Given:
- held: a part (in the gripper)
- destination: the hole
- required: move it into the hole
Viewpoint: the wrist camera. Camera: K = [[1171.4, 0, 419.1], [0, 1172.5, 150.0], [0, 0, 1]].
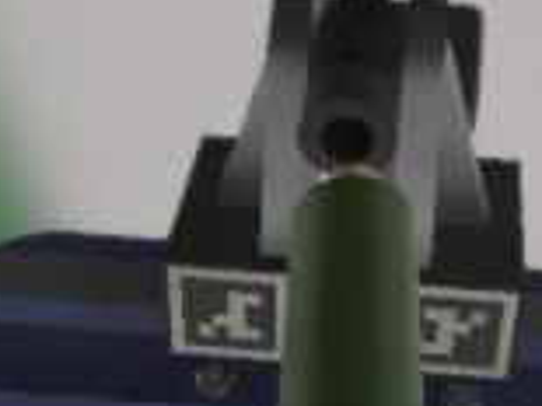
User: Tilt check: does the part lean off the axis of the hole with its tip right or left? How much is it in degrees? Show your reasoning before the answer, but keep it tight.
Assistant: Tip at [354, 184]
20 mm back along its center line: [352, 330]
If it were straight, that would be at [336, 329]
The difference has a component of 16.2 px right
At about 11.0 px/mm, that's 16.2 / 11.0 = 1.5 mm
Its rear end leans asin(1.5 / 20) = 4° that way, so its tip points left
Final answer: Left, 4°
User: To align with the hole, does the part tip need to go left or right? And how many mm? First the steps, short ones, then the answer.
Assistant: Tip at [354, 184], hole at [347, 140]
Gap along the axis ≈ 7.3 mm
Pushed straight in, it lands at [360, 140]
Its miss has a component of 13.1 px right
Scale that way ≈ 9.19 px/mm
Offset = 13.1 / 9.19 = 1.4 mm
Final answer: Left, 1.4 mm
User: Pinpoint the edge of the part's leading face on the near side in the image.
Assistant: [357, 162]
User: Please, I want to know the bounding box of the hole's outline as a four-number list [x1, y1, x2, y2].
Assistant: [317, 116, 376, 162]
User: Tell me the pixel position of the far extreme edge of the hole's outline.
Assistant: [344, 162]
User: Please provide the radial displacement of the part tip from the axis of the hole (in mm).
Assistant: 1.4 mm
